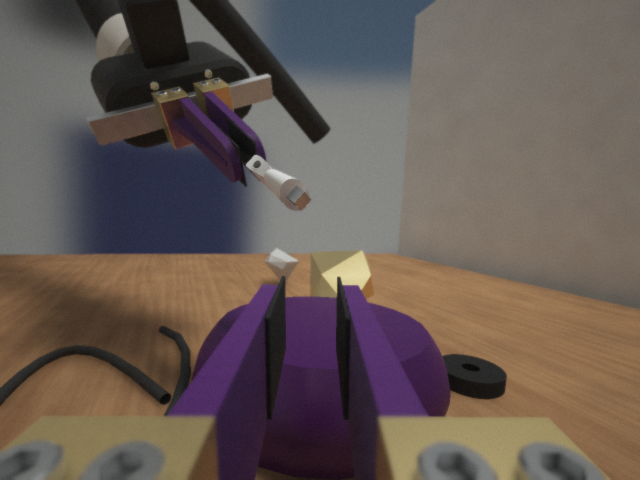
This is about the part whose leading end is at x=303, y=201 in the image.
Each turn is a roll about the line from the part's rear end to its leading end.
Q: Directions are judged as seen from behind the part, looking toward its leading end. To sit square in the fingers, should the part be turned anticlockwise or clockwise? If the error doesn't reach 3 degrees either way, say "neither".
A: anticlockwise

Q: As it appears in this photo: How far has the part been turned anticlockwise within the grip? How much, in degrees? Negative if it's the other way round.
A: 29
